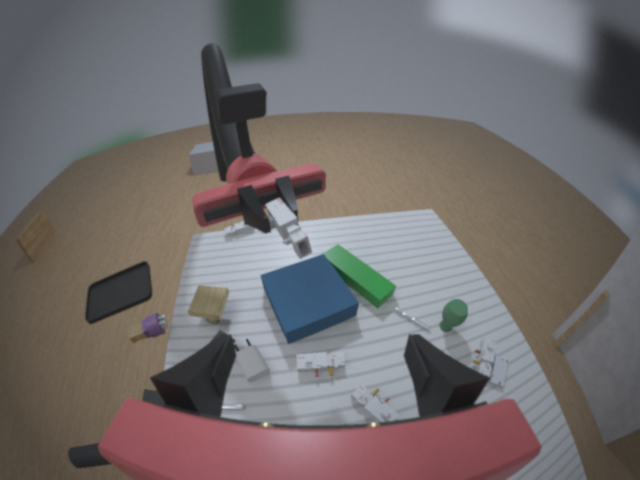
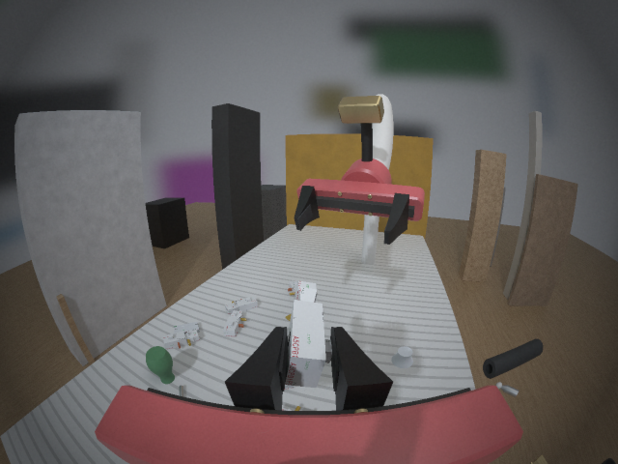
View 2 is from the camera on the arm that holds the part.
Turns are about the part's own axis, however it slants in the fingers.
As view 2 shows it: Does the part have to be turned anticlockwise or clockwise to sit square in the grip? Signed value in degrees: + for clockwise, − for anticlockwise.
-10
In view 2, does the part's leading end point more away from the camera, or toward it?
Away
